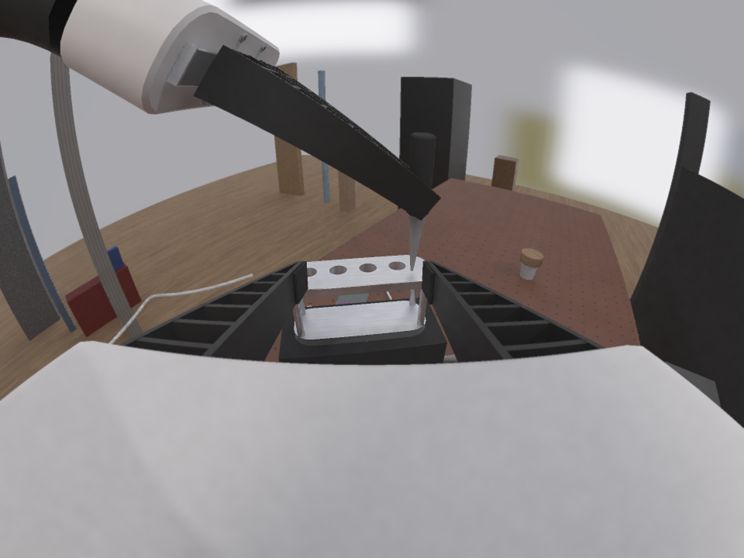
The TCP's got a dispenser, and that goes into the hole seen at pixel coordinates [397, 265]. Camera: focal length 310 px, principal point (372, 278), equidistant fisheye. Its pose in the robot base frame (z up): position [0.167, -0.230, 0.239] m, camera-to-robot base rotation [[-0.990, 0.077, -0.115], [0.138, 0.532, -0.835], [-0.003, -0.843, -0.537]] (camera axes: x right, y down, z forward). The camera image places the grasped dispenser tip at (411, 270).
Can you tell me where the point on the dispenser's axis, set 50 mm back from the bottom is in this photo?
(418, 196)
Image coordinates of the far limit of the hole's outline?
(397, 261)
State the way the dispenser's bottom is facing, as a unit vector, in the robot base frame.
[0.00, -0.10, -1.00]
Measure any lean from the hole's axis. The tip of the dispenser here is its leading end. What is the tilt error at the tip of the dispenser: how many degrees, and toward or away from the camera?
5° away from the camera
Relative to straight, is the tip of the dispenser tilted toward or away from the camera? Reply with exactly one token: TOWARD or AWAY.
AWAY
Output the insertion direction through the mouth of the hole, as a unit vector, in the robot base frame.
[0.00, 0.00, -1.00]
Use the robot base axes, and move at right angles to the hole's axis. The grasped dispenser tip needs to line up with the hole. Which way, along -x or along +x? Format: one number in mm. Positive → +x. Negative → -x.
+7.3
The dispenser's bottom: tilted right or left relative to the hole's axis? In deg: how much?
Left, 1°
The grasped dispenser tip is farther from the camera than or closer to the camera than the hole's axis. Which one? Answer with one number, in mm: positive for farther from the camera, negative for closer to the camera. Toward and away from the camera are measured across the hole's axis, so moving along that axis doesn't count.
-7.8
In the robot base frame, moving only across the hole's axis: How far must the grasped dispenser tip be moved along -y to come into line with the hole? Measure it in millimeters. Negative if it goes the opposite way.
+10.0
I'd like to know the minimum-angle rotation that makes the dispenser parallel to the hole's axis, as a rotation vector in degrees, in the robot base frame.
[6, 0, 0]
